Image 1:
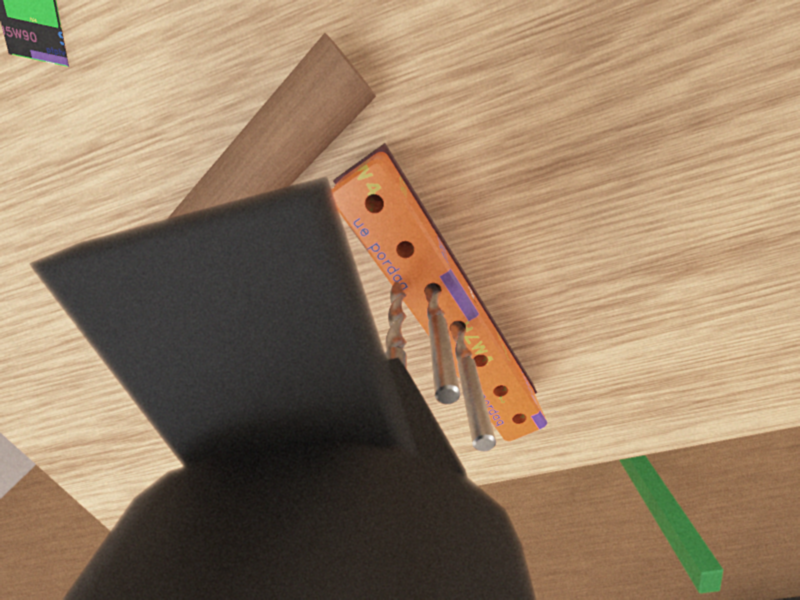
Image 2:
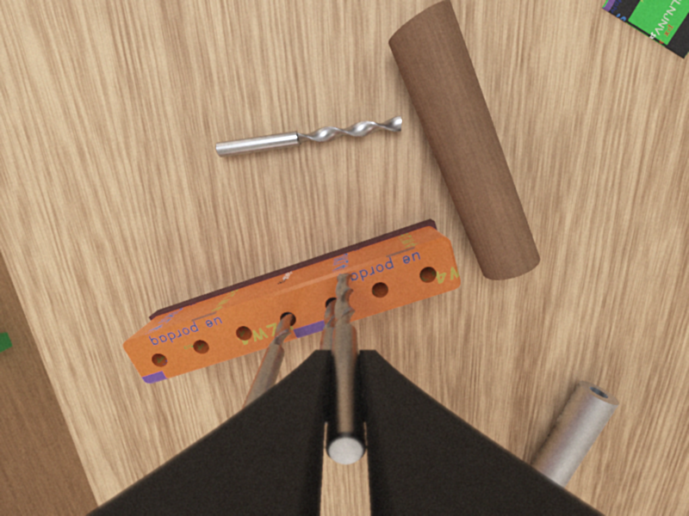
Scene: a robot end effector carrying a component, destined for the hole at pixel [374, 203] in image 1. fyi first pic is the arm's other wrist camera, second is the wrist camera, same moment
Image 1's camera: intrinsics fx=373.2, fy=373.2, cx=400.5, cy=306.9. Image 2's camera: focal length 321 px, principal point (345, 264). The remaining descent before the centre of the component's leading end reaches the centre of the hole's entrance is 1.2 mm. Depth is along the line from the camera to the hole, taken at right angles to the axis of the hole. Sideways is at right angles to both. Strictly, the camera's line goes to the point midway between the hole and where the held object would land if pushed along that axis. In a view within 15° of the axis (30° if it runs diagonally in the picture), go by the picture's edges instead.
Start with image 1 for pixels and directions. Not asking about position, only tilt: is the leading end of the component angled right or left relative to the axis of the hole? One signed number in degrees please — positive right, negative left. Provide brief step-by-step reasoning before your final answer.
Leading end at (398, 288)
30 mm back along its center line: (396, 324)
If it were straight, that would be at (396, 325)
The difference has a component of 0.1 px right
At about 2.87 px/mm, that's 0.1 / 2.87 = 0.0 mm
Its rear end leans asin(0.0 / 30) = 0° that way
Answer: 0
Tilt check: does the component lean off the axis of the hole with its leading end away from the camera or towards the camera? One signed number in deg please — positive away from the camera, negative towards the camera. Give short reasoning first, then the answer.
If it were straight, the component would be seen about 25° from end-on
It's seen about 25° from end-on
Its rear end leans 25 - 25 = 0°
Answer: 0
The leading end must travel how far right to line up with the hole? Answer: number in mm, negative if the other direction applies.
-14.3
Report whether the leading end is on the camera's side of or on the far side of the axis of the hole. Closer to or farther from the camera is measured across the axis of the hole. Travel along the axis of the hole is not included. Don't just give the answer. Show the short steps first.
Image 1: leading end at (398, 288), hole at (374, 203)
Image 2: leading end at (344, 276), hole at (428, 274)
Let g be the gap along the axis, d the offset away from image 1's camera, and s the offset to the right in image 1
s ≈ 14.3 mm
In image 1 it looks 28.6 mm out along the axis: 0.23 g + 0.95 d - 0.2 s = 28.6
In image 2 it looks -19.7 mm out along the axis: 0.4 g - 0.81 d + 0.44 s = -19.7
Solving: g = 1.4 mm, d = 32.8 mm
Answer: far side
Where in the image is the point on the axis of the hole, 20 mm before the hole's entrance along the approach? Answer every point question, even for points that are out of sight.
(369, 217)
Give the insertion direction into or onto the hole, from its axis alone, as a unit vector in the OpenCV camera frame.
[0.02, -0.47, 0.88]
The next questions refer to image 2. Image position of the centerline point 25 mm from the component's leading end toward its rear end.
(344, 300)
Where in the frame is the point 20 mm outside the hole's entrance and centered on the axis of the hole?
(441, 292)
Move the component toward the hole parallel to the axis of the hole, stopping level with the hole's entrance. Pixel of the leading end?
(344, 275)
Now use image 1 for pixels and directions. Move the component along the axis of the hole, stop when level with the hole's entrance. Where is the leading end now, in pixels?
(398, 287)
